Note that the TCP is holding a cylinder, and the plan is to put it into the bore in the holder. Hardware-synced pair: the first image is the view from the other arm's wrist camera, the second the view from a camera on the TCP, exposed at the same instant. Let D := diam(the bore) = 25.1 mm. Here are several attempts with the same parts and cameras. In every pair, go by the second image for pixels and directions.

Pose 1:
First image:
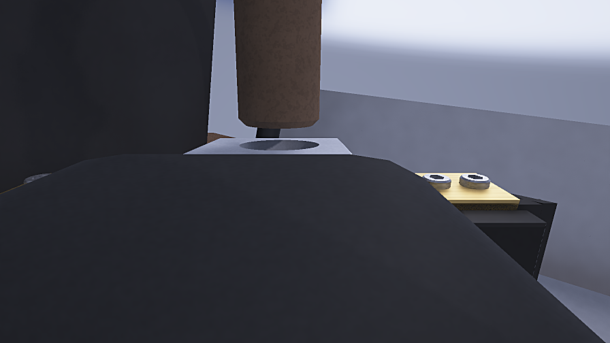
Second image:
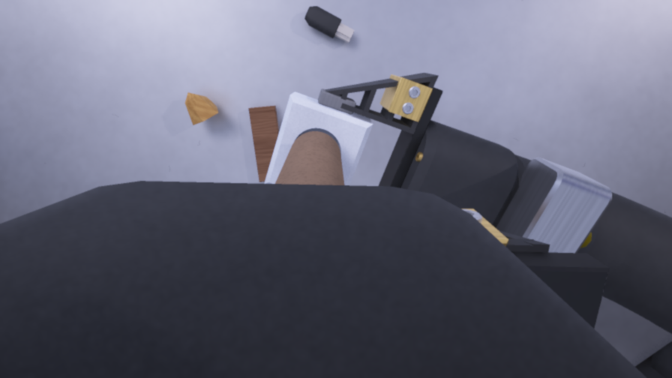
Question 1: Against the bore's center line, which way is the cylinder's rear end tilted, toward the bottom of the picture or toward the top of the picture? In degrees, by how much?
0 degrees

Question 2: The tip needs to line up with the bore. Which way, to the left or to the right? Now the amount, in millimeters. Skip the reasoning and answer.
0 mm

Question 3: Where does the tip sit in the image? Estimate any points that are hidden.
x=315, y=155

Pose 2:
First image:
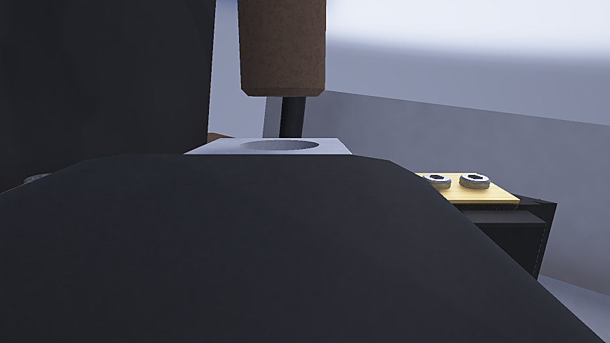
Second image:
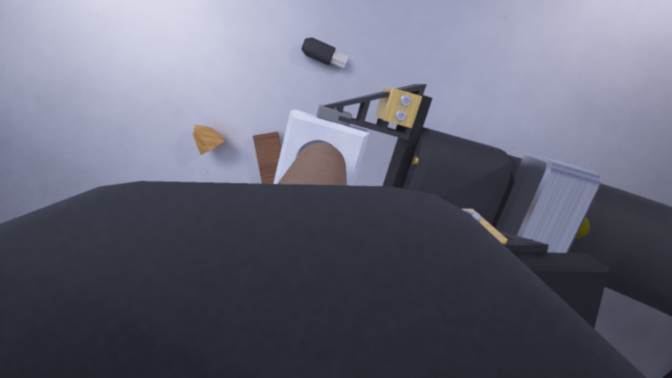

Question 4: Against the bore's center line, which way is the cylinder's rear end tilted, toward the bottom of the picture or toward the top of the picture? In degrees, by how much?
0 degrees

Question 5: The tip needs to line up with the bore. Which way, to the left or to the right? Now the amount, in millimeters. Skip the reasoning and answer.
Left, 2 mm

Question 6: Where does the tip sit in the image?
x=320, y=166

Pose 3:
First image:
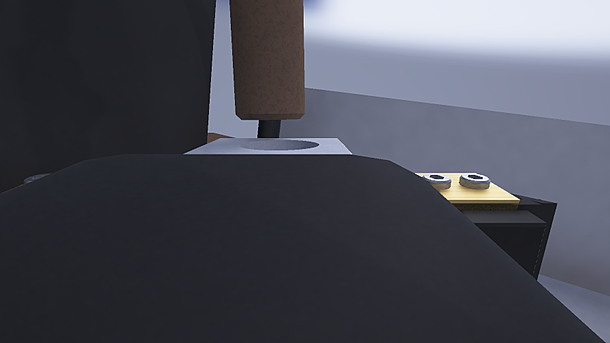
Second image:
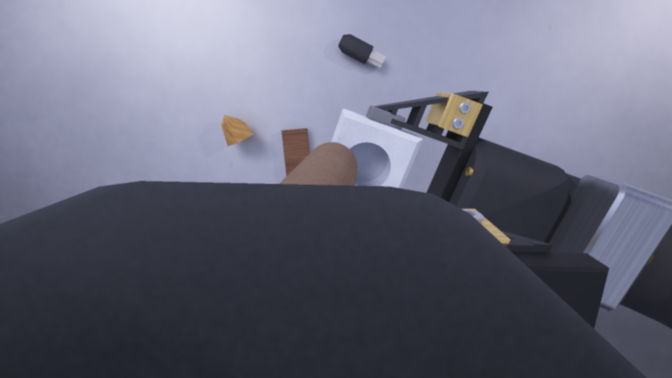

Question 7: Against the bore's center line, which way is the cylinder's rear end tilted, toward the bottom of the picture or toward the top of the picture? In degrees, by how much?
0 degrees

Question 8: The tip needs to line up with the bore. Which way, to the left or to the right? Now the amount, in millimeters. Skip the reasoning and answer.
Right, 17 mm

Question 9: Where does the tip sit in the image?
x=332, y=166
